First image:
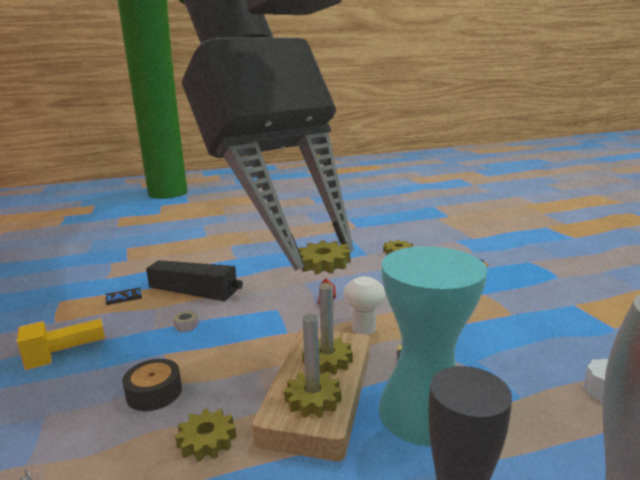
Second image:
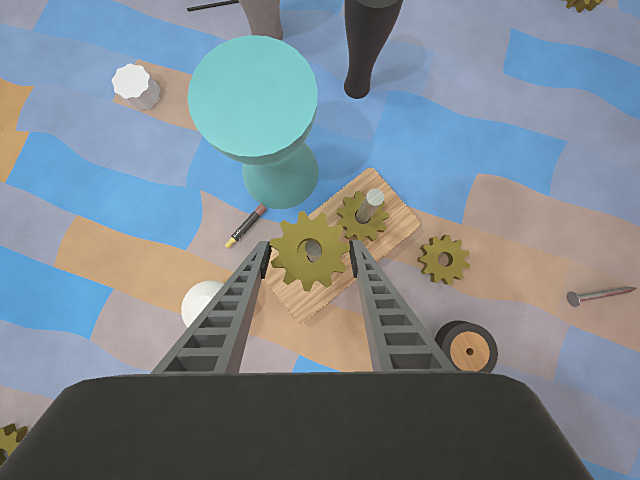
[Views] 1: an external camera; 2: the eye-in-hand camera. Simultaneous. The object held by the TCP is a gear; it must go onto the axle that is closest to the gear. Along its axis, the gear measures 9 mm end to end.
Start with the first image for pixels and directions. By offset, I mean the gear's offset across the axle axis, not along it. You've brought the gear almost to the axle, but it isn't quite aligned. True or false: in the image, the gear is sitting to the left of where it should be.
True
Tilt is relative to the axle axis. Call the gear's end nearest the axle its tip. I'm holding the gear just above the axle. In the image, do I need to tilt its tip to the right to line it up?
No
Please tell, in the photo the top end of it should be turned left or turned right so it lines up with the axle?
right
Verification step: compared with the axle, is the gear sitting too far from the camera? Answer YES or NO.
YES
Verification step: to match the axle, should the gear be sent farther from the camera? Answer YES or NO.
NO
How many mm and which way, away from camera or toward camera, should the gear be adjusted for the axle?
4.4 mm toward the camera.
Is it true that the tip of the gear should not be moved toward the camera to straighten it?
No
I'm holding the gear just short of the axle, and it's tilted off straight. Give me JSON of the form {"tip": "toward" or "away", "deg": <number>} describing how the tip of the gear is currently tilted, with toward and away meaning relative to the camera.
{"tip": "away", "deg": 2}
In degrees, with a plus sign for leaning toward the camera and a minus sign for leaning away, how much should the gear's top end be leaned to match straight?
-2°
